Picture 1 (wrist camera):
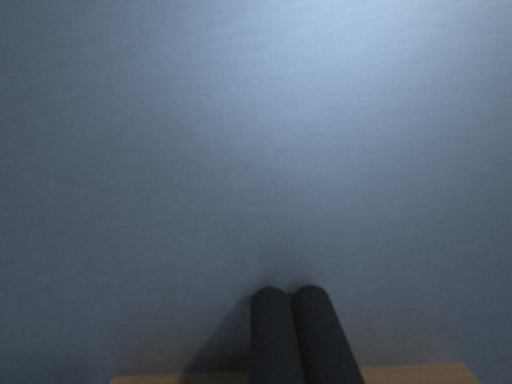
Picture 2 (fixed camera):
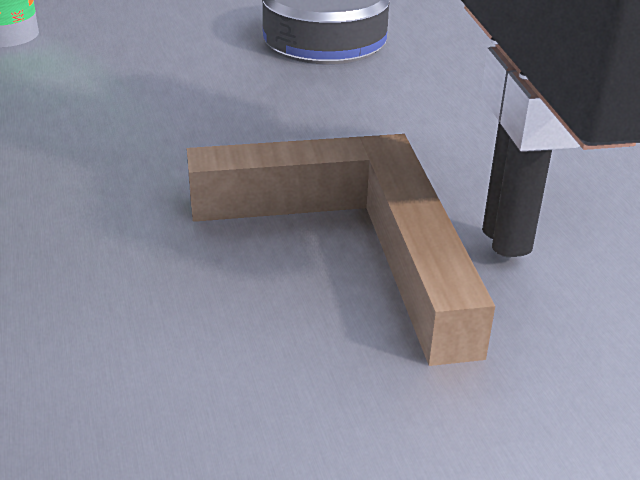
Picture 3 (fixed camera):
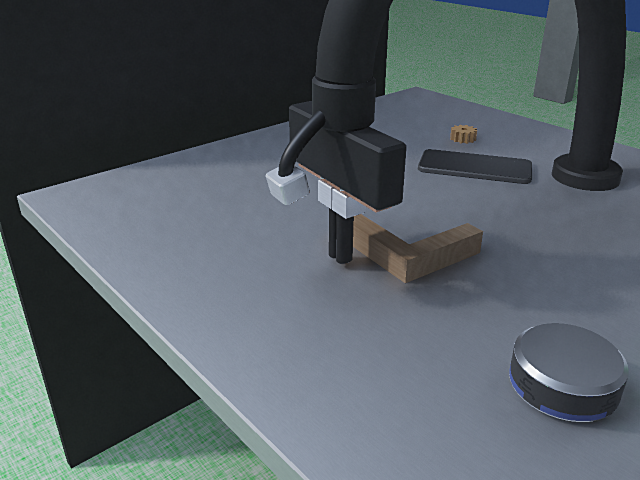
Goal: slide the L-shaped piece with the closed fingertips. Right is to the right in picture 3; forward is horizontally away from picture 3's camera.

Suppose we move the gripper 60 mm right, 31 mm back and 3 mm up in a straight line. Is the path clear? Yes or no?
No
